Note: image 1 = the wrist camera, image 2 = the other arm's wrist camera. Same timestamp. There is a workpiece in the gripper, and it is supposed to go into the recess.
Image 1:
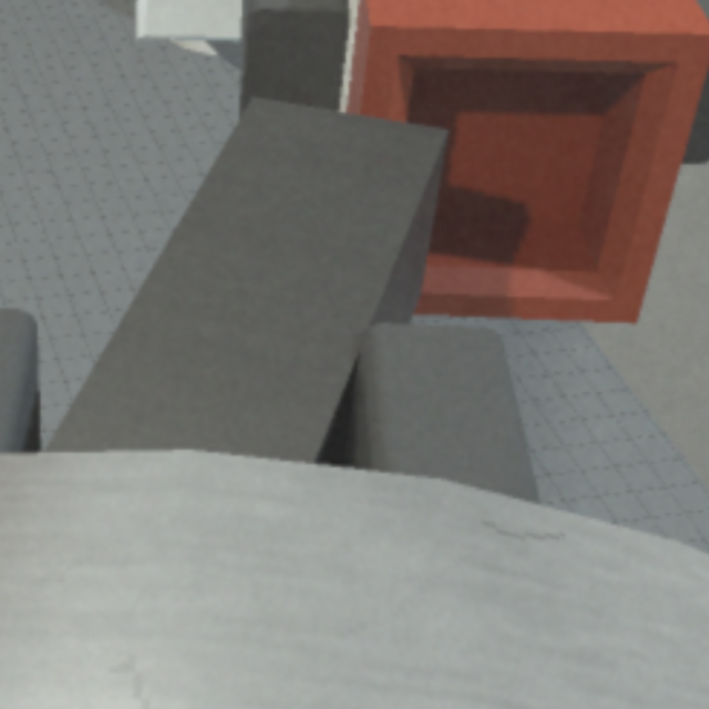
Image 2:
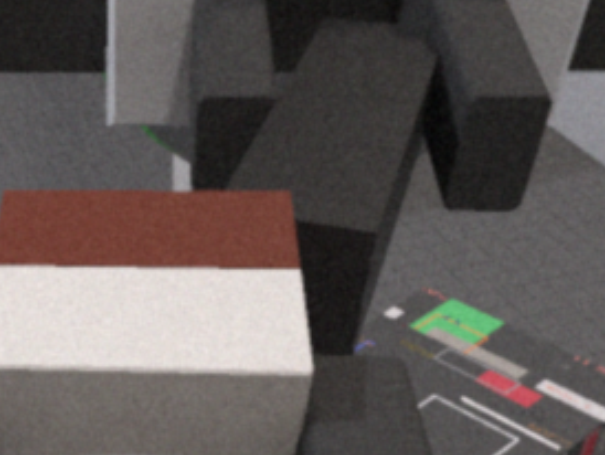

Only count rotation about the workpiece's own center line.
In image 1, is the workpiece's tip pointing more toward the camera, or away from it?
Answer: Away
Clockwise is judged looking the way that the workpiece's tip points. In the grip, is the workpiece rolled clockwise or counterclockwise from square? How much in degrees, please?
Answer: Counterclockwise, 1°
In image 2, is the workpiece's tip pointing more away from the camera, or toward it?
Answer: Toward
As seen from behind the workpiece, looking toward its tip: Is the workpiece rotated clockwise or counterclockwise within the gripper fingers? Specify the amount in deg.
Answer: Counterclockwise, 1°
